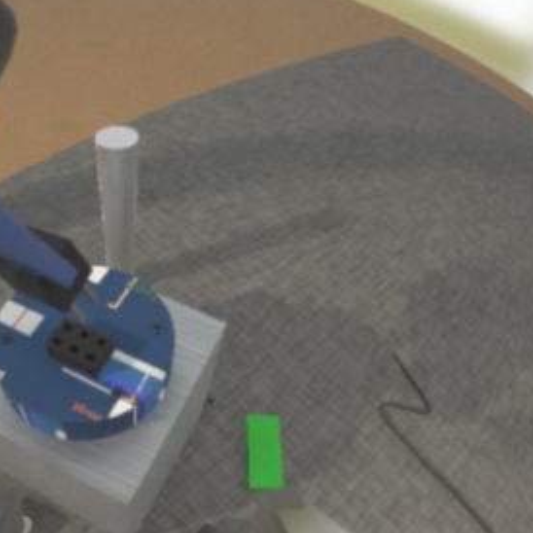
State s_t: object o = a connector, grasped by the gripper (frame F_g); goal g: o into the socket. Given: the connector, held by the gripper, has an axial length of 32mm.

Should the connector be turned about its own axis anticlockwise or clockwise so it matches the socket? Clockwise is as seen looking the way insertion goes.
Anticlockwise

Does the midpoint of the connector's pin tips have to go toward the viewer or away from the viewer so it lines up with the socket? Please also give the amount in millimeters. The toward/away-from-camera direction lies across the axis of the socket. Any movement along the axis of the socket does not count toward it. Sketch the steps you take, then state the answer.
Bottom at (72, 301), socket at (78, 340)
Gap along the axis ≈ 25.6 mm
Pushed straight in, it lands at (78, 340)
Its miss has a component of 0.2 px toward the viewer
Scale that way ≈ 2.06 px/mm
Offset = 0.2 / 2.06 = 0.1 mm
=> Away, 0.1 mm

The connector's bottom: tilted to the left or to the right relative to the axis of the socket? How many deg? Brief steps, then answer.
Bottom at (72, 301)
10 mm back along its center line: (59, 287)
If it were straight, that would be at (69, 283)
The difference has a component of 10.5 px to the left
At about 2.91 px/mm, that's 10.5 / 2.91 = 3.6 mm
Its rear end leans asin(3.6 / 10) = 21° that way, so its bottom points to the right
=> Right, 21 deg

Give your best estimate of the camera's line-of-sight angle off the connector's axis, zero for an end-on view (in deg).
42 deg

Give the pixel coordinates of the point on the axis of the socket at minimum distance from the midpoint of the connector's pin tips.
(71, 301)

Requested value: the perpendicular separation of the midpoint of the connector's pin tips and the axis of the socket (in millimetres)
0.1 mm
